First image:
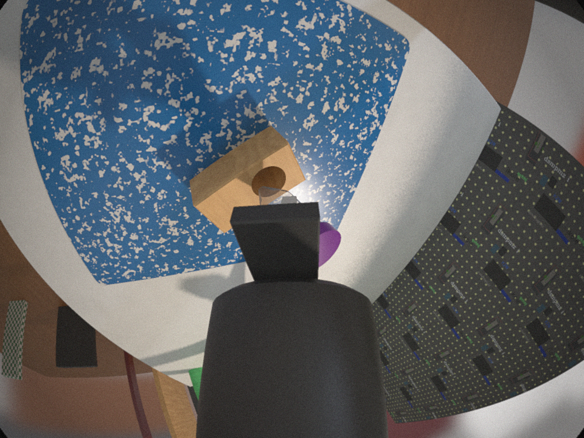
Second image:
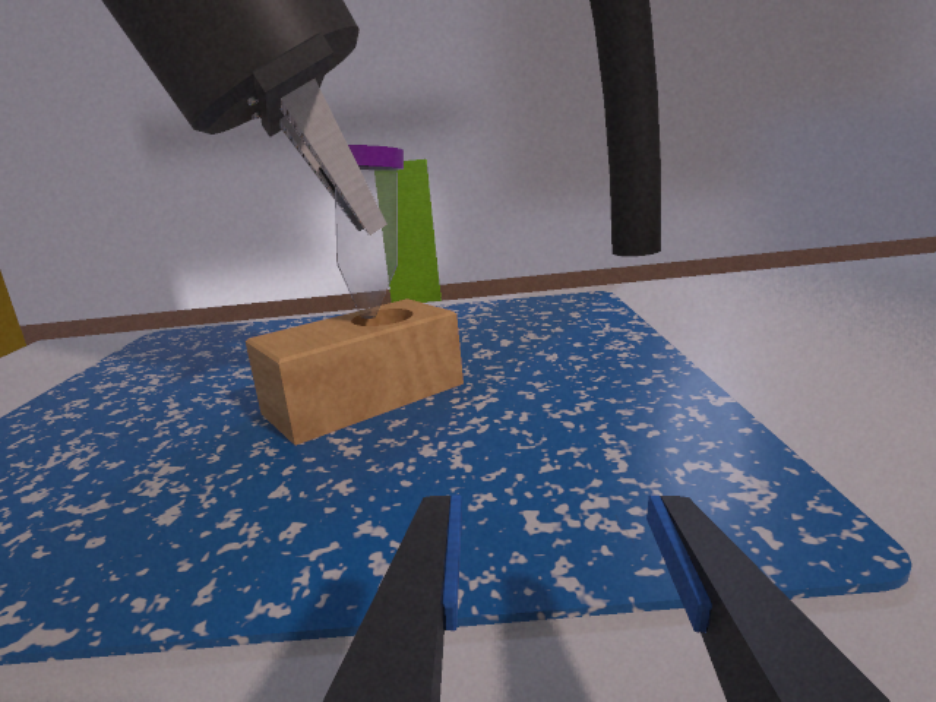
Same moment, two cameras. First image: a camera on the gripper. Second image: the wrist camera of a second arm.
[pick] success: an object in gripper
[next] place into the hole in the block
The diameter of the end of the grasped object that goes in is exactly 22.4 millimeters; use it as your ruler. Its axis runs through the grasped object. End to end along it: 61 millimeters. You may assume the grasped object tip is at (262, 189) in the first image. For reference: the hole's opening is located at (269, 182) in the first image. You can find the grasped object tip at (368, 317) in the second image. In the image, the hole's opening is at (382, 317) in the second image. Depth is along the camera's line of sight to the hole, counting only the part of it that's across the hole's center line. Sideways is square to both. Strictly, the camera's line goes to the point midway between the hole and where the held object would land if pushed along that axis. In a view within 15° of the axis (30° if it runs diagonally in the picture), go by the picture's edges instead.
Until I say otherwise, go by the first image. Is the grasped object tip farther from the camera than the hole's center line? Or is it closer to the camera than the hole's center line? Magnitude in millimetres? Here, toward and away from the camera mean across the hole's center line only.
Farther, 1.2 mm
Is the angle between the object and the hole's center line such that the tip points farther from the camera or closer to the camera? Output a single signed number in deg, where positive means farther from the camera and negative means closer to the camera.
0.2
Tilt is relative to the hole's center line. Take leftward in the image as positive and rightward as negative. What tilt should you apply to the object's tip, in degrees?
-8.0°
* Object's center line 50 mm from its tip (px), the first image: (306, 238)
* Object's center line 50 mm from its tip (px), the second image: (366, 181)
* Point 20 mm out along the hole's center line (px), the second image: (375, 266)
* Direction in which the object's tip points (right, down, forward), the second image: [-0.02, 0.97, 0.23]
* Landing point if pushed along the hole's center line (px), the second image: (368, 321)
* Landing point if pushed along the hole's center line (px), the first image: (261, 188)
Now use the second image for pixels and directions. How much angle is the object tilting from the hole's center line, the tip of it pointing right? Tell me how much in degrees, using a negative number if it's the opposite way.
-7.2
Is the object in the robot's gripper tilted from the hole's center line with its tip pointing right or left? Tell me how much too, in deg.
Left, 7.2 degrees
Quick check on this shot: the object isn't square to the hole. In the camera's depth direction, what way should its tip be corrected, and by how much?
Away from the camera, 3.5°
